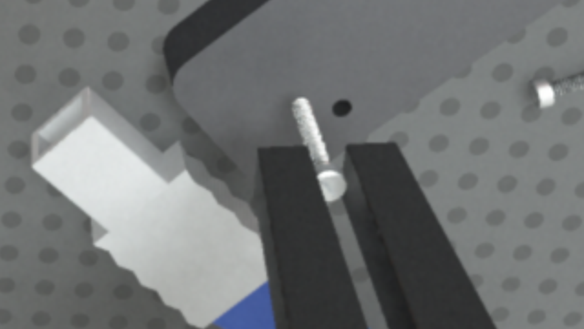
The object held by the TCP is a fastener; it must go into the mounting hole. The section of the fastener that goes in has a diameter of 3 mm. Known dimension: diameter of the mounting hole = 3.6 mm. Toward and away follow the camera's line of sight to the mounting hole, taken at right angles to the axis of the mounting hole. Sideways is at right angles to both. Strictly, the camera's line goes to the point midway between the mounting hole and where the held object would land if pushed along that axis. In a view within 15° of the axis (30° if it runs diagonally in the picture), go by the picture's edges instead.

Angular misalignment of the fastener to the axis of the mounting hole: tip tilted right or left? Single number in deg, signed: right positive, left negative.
+4
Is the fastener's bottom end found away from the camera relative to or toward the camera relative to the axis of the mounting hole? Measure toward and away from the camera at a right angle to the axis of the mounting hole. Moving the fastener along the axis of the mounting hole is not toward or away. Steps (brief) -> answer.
Tip at (300, 105), mounting hole at (341, 108)
Gap along the axis ≈ 5.4 mm
Pushed straight in, it lands at (293, 90)
Its miss has a component of 37.7 px toward the camera
Scale that way ≈ 4.87 px/mm
Offset = 37.7 / 4.87 = 7.7 mm
Answer: toward
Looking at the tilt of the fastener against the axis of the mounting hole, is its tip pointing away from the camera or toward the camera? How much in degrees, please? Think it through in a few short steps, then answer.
If it were straight, the fastener would be seen about 33° from end-on
It's seen about 37° from end-on
Its back end leans 37 - 33 = 4° away from the camera, so its tip points toward the camera
Answer: toward, 4°
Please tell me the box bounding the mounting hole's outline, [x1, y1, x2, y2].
[331, 99, 352, 117]
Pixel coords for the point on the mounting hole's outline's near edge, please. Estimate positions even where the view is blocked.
(338, 100)
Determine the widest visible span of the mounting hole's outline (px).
21 px
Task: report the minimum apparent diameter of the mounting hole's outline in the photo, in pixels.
17 px
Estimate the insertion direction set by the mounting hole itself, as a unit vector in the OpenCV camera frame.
[-0.04, -0.43, 0.90]
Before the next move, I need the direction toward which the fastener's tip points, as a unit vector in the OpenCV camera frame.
[-0.01, -0.52, 0.85]
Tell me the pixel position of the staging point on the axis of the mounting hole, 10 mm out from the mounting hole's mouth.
(358, 137)
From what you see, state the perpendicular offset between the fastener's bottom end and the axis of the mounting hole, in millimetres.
9.8 mm
